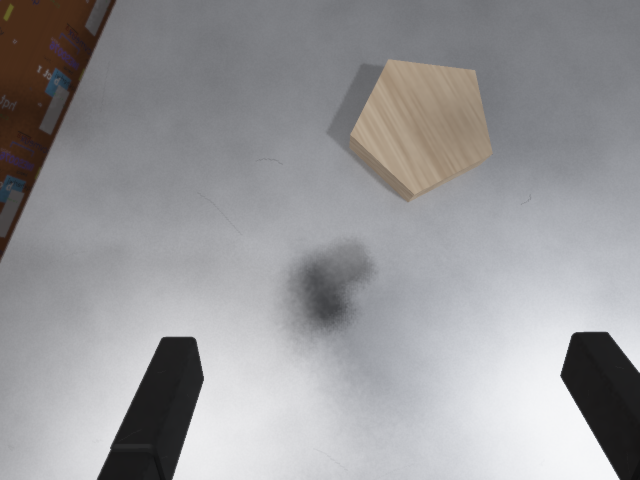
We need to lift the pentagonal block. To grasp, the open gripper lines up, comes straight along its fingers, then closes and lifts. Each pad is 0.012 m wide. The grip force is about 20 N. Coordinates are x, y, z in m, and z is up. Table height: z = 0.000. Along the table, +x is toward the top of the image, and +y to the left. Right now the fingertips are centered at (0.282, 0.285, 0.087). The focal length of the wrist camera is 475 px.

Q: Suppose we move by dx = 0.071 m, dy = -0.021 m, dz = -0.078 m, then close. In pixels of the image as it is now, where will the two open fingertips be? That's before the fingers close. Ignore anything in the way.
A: (305, 161) and (517, 156)

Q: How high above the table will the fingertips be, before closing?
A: 0.010 m

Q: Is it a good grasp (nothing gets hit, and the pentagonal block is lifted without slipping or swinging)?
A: Yes
